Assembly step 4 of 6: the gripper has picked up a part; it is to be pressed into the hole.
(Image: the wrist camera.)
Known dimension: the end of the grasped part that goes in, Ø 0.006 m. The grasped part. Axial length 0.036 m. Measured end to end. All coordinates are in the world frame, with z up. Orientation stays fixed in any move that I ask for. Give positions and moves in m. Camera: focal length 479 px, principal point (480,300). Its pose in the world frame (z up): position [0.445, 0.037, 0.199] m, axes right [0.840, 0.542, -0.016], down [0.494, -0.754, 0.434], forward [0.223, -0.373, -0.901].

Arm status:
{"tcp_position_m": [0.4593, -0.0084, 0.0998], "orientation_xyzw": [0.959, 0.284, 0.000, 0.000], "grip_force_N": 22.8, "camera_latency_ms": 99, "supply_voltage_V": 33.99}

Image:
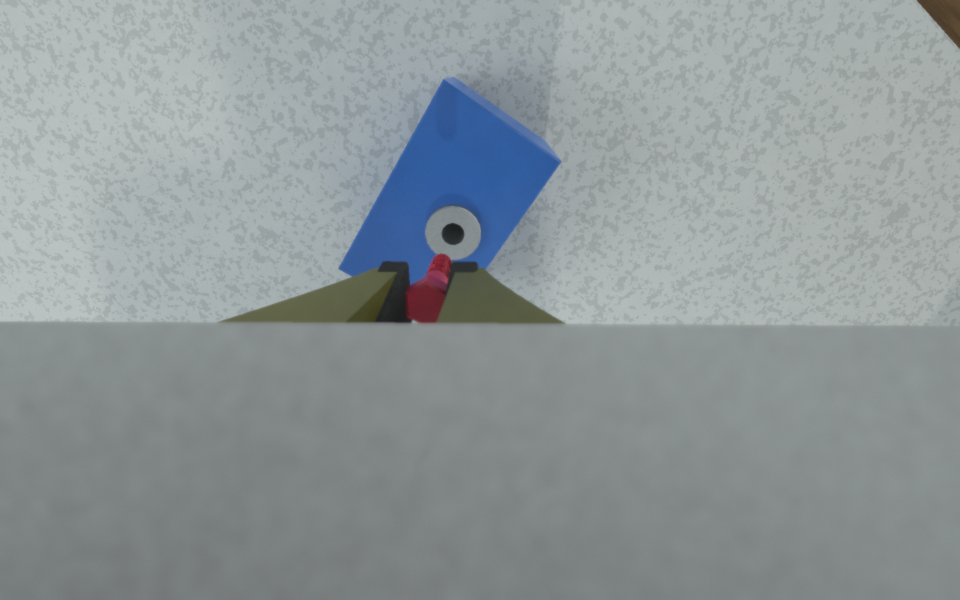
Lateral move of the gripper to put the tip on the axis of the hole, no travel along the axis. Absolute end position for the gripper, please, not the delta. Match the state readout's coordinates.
[0.4597, -0.0057, 0.0998]
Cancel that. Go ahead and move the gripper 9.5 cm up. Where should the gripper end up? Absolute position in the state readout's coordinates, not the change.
[0.4593, -0.0084, 0.1948]
